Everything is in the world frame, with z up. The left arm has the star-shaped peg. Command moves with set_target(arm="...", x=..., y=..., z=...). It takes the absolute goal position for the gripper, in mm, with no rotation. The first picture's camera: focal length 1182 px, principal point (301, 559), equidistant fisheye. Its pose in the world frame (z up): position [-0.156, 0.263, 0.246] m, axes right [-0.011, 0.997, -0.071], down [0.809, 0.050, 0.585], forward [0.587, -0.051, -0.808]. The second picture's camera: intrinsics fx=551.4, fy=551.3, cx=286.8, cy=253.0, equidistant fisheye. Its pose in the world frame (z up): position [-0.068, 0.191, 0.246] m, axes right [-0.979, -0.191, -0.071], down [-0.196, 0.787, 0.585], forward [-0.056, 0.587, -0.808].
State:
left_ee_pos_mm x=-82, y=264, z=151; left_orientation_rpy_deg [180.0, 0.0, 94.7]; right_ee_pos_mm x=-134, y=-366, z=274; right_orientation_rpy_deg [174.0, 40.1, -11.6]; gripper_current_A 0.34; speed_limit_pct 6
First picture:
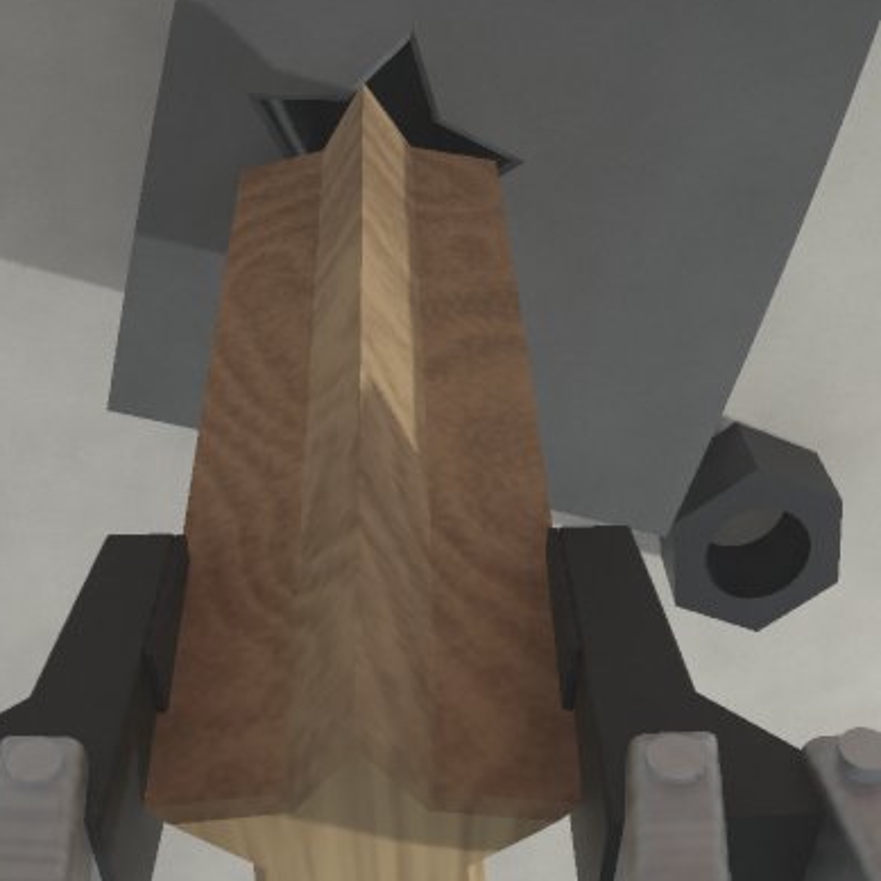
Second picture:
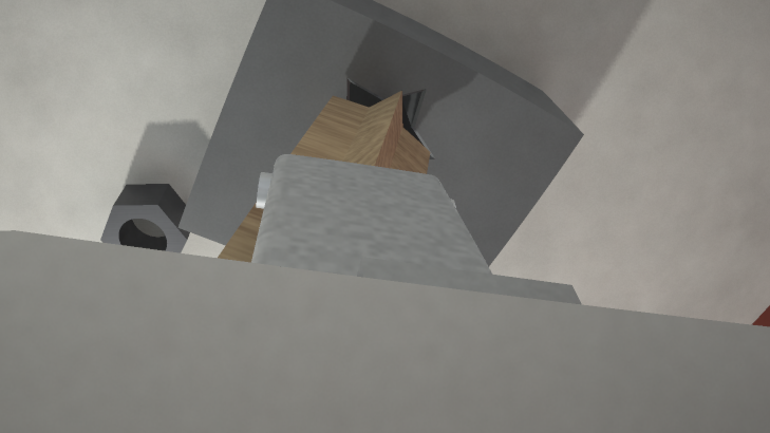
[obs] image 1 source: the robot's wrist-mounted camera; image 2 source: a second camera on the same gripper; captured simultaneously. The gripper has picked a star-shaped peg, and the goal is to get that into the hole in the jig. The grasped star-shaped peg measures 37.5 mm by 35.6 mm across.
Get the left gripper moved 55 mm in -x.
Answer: set_target(arm="left", x=-137, y=264, z=151)

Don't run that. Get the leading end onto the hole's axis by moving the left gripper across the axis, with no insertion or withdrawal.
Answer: set_target(arm="left", x=-84, y=265, z=151)
